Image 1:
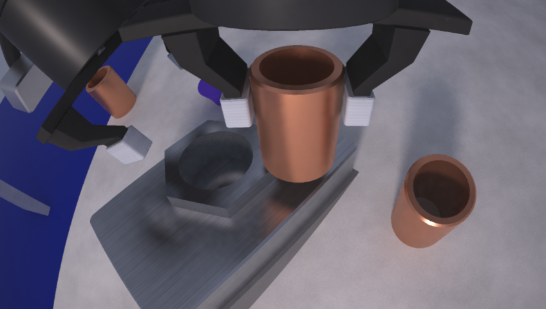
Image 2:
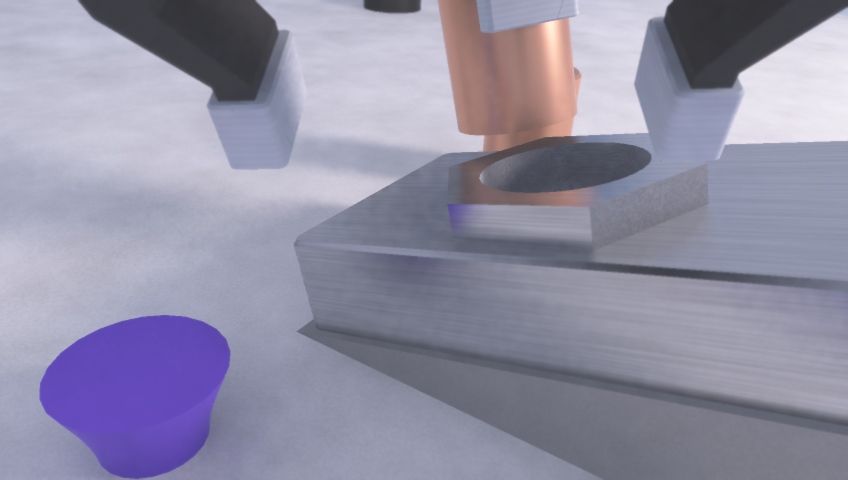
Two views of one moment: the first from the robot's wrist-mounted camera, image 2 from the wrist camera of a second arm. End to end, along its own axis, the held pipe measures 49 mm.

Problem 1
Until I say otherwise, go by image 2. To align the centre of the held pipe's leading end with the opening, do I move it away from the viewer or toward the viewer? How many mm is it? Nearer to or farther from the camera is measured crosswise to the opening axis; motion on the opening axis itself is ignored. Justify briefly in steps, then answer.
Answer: Image 2: leading end at (516, 119), opening at (562, 165)
Image 1: leading end at (298, 152), opening at (214, 157)
Let g be the gap along the axis, d the offset away from image 2's camera, and s the offset to the right in image 2
s ≈ -10.7 mm
In image 2 it looks 15.6 mm out along the axis: 0.96 g + 0.27 d + 0.01 s = 15.6
In image 1 it looks 39.2 mm across the axis (right is positive): 0.76 d - 0.65 s = 39.2
Solving: g = 4.4 mm, d = 42.4 mm
Answer: toward, 42.4 mm

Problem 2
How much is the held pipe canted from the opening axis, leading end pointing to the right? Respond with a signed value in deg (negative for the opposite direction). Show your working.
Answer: Leading end at (516, 119)
20 mm back along its center line: (508, 53)
If it were straight, that would be at (508, 53)
The difference has a component of 0.0 px to the left
At about 3.42 px/mm, that's 0.0 / 3.42 = 0.0 mm
Its rear end leans asin(0.0 / 20) = 0° that way
Answer: 0
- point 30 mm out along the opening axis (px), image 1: (200, 114)
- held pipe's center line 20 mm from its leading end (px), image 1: (297, 122)
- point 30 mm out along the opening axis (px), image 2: (549, 38)
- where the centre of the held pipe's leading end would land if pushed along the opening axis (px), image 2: (518, 133)
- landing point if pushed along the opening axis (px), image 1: (298, 158)
